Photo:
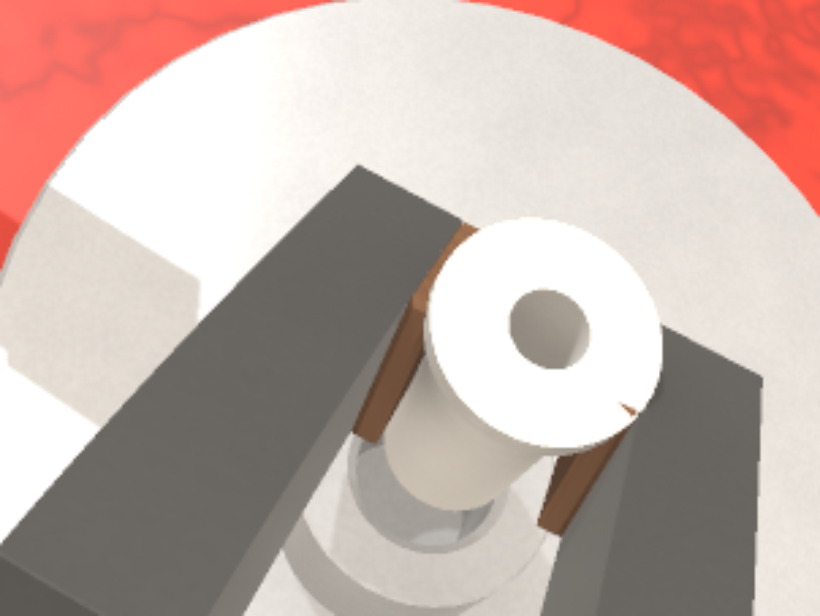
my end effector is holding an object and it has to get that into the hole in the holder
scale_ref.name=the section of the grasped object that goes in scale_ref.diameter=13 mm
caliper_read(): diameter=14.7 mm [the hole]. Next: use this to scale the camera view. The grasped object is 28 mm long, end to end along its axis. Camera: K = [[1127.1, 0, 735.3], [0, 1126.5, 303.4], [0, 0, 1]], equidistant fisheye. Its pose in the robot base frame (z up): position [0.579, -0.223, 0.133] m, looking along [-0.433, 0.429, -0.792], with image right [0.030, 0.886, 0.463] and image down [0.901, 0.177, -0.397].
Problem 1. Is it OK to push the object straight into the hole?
Yes. It's lined up and straight, so push it straight in.
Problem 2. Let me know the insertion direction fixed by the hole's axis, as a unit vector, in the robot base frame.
[0.00, 0.00, -1.00]
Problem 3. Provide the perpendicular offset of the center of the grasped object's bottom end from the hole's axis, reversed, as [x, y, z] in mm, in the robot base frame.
[0.5, -0.2, 0.0]
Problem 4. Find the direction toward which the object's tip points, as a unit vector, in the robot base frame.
[-0.01, 0.00, -1.00]
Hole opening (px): (429, 471)
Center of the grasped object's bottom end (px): (452, 442)
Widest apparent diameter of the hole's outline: 147 px
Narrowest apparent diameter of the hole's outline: 135 px
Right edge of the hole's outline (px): (499, 483)
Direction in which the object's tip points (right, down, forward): [-0.46, 0.39, 0.80]
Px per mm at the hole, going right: 9.8
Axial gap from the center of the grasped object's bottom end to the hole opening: 8.4 mm
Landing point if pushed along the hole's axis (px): (431, 467)
